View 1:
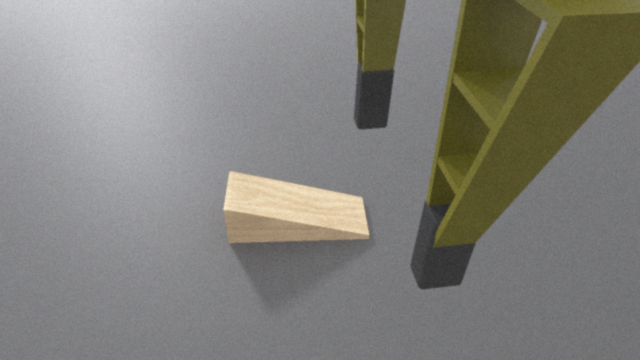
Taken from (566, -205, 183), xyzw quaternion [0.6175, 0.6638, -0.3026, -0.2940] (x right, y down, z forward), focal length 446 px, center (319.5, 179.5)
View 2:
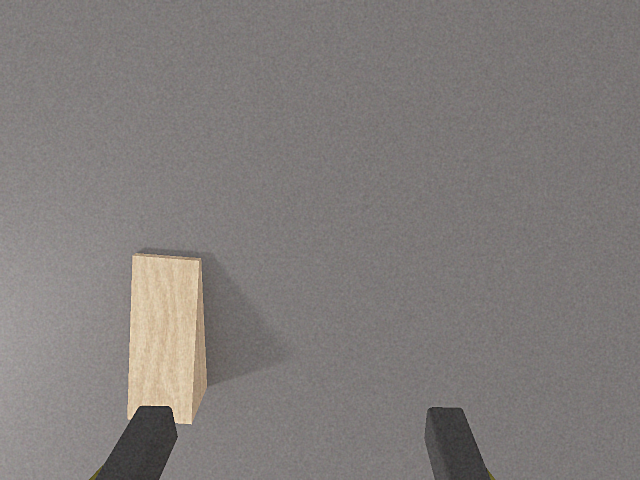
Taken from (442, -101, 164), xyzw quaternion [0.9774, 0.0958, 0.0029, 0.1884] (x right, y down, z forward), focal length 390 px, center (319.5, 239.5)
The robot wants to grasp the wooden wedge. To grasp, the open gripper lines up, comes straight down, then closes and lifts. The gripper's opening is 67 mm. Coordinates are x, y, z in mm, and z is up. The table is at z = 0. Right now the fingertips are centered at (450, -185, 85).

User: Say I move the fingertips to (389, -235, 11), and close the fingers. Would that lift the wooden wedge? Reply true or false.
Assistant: true
